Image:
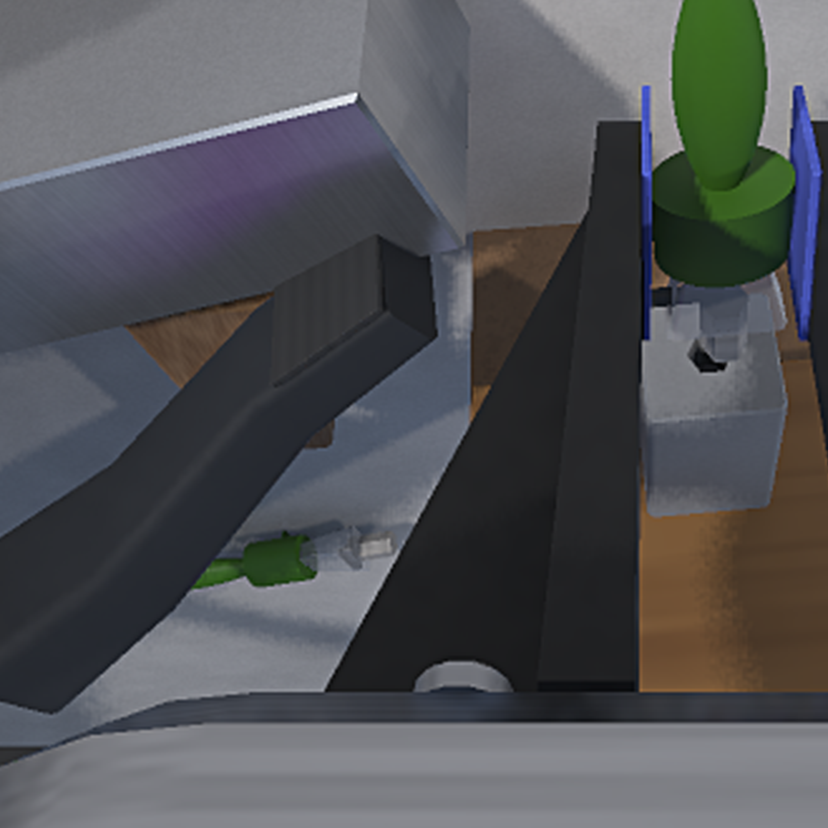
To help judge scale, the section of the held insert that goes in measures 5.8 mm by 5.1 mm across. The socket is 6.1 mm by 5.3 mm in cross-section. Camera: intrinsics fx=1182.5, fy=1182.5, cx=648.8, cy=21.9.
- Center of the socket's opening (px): (709, 353)
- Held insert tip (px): (724, 343)
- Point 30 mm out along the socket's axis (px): (719, 222)
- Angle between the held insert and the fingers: 70°
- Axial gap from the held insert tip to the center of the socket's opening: 8.4 mm
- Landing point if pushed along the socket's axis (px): (721, 376)
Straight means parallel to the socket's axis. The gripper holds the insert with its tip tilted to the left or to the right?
The tip is tilted to the right.
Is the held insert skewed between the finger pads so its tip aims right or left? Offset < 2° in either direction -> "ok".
Right
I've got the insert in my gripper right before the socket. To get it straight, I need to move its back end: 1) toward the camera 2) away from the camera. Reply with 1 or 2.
2
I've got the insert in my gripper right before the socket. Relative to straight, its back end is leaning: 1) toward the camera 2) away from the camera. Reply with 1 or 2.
1
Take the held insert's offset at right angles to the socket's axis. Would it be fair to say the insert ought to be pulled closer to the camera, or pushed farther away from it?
pushed
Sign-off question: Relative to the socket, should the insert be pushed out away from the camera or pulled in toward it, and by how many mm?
Out away from the camera, 3.0 mm
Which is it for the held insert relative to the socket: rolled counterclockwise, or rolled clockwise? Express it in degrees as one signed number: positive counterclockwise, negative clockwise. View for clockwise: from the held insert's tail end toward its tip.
0
